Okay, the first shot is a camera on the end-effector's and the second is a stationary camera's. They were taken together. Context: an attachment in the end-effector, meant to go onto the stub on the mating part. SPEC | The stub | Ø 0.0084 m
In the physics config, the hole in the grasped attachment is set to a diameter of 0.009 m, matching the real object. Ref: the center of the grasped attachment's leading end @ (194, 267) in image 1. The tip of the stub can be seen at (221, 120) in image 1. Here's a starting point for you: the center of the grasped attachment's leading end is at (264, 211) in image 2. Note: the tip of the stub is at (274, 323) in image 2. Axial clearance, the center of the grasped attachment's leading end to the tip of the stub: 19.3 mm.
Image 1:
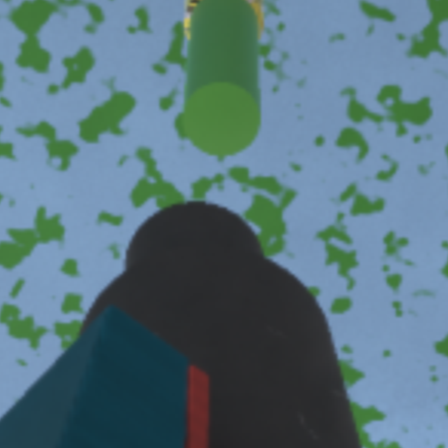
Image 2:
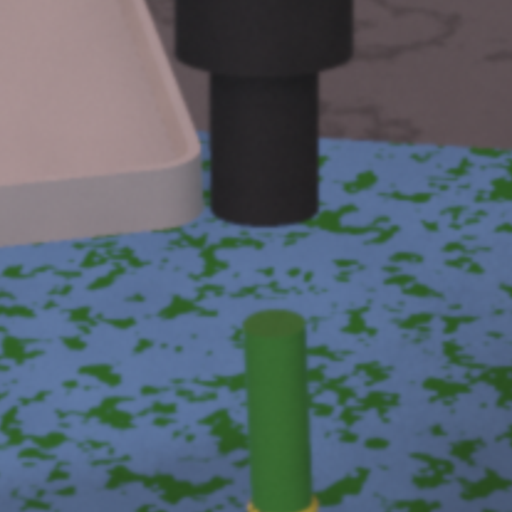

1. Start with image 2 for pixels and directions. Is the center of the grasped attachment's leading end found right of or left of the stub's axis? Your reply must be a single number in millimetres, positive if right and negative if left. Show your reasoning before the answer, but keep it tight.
Leading end at (264, 211), stub at (274, 323)
Gap along the axis ≈ 19.3 mm
Pushed straight on, it lands at (270, 348)
Its miss has a component of 4.4 px left
Scale that way ≈ 7.64 px/mm
Offset = 4.4 / 7.64 = 0.6 mm
So: -0.6

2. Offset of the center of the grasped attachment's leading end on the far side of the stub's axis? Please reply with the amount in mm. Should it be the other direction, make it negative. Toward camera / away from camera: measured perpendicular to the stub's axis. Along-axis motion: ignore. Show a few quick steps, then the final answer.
Image 2: leading end at (264, 211), stub at (274, 323)
Image 1: leading end at (194, 267), stub at (221, 120)
Let g be the gap along the axis, d the offset away from image 2's camera, and s the offset to the right in image 2
s ≈ -0.6 mm
In image 2 it looks 14.2 mm out along the axis: 0.89 g + 0.45 d = 14.2
In image 1 it looks 14.1 mm out along the axis: 0.41 g - 0.88 d + 0.23 s = 14.1
Solving: g = 19.5 mm, d = -7.1 mm
So: -7.1

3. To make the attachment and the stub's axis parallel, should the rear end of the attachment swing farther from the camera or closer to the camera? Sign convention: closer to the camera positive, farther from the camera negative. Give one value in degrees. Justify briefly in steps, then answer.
Leading end at (264, 211)
20 mm back along its center line: (264, 59)
If it were straight, that would be at (257, 65)
The difference has a component of 6.9 px farther from the camera
At about 2.94 px/mm, that's 6.9 / 2.94 = 2.3 mm
Its rear end leans asin(2.3 / 20) = 7° that way, so its leading end points closer to the camera
So: 7

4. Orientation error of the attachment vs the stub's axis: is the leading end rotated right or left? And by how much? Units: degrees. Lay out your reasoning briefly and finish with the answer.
Leading end at (264, 211)
20 mm back along its center line: (264, 59)
If it were straight, that would be at (257, 65)
The difference has a component of 6.4 px right
At about 7.91 px/mm, that's 6.4 / 7.91 = 0.8 mm
Its rear end leans asin(0.8 / 20) = 2° that way, so its leading end points left
So: left, 2 degrees

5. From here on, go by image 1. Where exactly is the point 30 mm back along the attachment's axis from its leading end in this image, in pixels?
(210, 419)

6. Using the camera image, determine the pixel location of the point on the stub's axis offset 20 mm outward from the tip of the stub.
(219, 210)

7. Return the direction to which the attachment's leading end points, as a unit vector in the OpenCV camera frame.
[-0.07, -0.59, 0.80]

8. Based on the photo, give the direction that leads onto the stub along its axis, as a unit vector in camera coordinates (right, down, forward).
[0.00, -0.67, 0.74]

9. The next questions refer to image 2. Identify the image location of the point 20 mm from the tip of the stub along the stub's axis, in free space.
(267, 183)

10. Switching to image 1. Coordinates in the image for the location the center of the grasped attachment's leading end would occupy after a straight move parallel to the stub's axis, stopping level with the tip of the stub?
(199, 177)

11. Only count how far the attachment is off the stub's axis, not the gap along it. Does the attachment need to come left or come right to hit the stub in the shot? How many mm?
Right, 2.2 mm

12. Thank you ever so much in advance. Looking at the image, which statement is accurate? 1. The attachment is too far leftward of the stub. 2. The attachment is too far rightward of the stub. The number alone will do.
1
